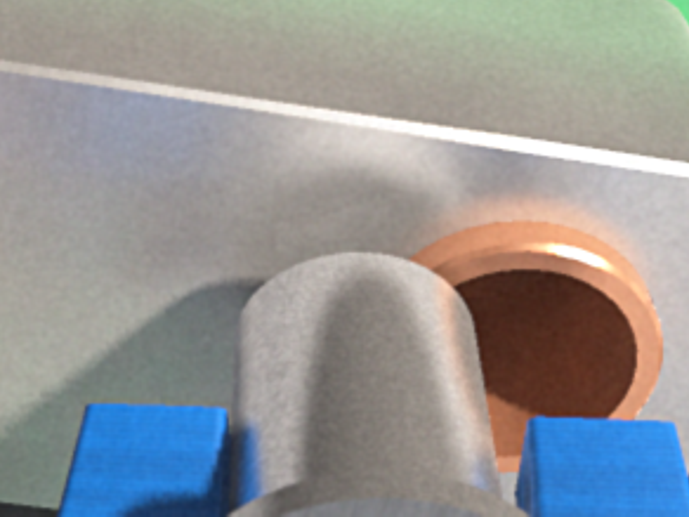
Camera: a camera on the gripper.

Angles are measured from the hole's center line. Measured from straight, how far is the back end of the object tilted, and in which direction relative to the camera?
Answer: 2.7°, away from the camera
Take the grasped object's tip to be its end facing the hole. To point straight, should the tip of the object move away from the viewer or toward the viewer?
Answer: away
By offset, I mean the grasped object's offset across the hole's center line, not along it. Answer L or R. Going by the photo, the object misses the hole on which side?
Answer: L
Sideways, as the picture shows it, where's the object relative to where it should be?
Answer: Too far left
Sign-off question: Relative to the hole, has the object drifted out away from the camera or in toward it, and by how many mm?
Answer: In toward the camera, 6.3 mm
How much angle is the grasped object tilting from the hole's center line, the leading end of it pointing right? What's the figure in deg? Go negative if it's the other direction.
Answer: 0.9
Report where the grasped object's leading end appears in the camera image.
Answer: [354, 345]
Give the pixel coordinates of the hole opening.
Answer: [515, 366]
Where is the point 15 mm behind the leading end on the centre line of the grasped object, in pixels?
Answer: [365, 506]
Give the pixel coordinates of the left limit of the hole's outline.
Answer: [394, 383]
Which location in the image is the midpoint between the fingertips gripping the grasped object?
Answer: [375, 453]
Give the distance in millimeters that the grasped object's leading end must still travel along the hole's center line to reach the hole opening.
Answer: 2.1 mm
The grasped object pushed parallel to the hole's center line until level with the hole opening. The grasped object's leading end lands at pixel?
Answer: [352, 326]
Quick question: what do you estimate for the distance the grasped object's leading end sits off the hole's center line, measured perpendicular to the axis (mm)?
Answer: 13.6 mm
